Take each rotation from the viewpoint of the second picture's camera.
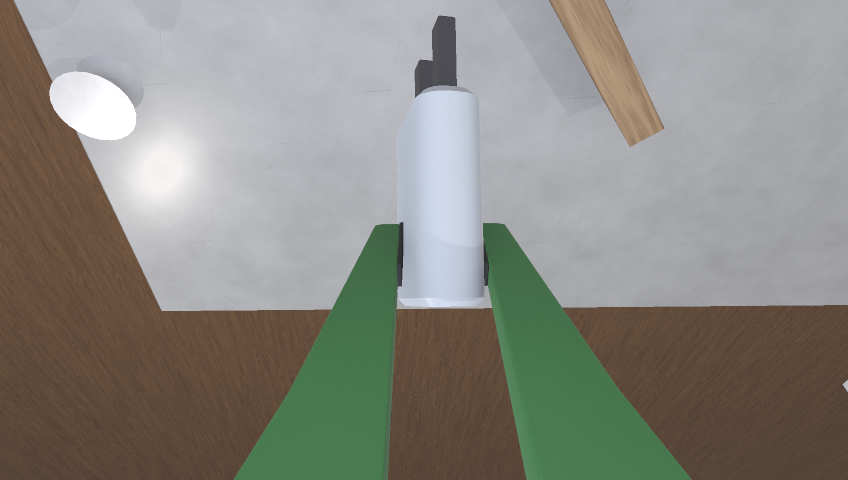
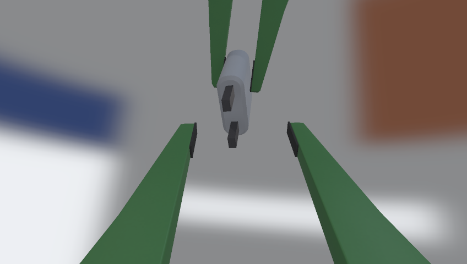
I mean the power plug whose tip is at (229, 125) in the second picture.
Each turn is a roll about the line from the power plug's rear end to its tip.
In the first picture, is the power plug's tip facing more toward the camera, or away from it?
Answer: Away
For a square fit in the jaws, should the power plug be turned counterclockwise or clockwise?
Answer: Clockwise
